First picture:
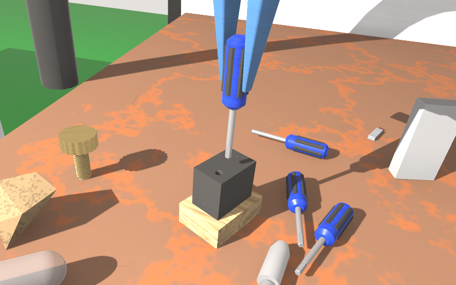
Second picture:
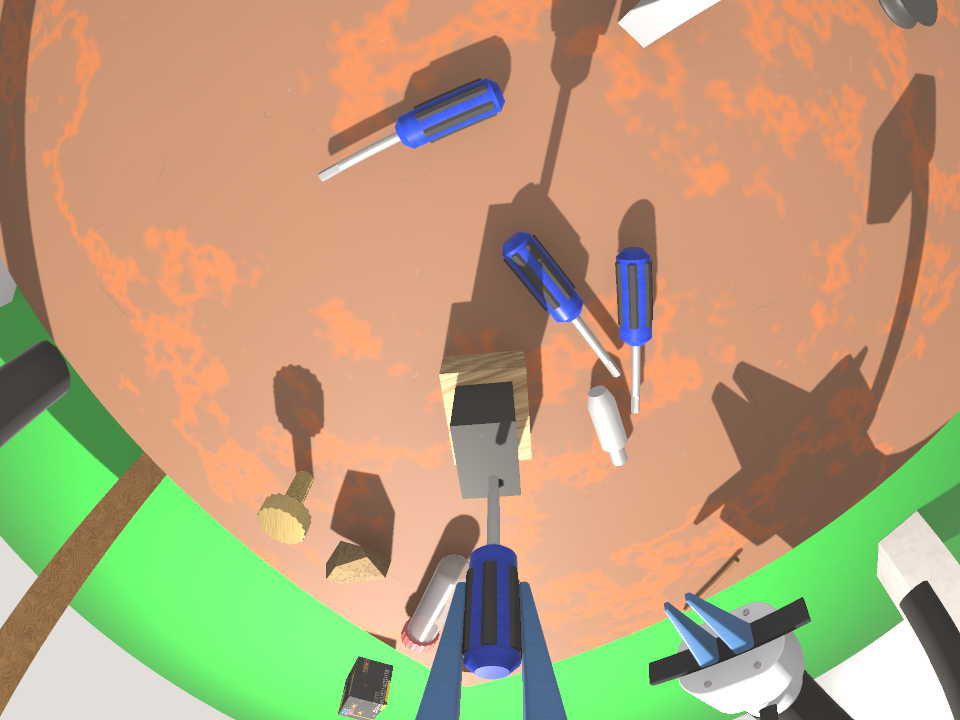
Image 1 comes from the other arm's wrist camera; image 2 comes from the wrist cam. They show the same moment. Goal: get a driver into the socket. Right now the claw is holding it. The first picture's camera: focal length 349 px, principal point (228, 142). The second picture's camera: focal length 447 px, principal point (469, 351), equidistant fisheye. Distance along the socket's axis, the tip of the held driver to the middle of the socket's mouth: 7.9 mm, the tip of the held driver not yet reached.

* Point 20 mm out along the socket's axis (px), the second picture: (498, 516)
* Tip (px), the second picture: (493, 478)

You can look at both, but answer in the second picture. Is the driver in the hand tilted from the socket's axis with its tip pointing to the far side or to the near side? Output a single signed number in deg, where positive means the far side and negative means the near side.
0.0

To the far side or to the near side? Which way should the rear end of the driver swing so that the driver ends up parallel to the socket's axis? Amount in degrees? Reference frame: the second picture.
0.0°
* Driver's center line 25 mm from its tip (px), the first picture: (231, 125)
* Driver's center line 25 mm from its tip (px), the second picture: (493, 524)
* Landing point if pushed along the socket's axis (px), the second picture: (493, 465)
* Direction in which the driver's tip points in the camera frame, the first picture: [-0.09, 0.85, 0.51]

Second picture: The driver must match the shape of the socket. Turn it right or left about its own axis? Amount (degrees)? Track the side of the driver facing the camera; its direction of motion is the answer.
Unclear from this view: somewhere between 11.0° left and 19.0° right. I'd look again from closer, or from another side.
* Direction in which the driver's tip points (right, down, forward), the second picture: [0.04, -0.41, 0.91]
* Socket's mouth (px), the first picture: (218, 172)
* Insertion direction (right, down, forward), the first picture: [-0.09, 0.85, 0.52]

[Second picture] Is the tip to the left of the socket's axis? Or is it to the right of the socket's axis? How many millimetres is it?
Left, 1.7 mm
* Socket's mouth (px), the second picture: (497, 483)

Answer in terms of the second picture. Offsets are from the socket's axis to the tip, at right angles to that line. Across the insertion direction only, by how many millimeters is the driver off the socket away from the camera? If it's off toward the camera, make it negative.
-9.6 mm
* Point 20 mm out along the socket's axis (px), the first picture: (221, 147)
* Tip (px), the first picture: (228, 157)
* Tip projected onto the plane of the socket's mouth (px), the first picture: (227, 166)
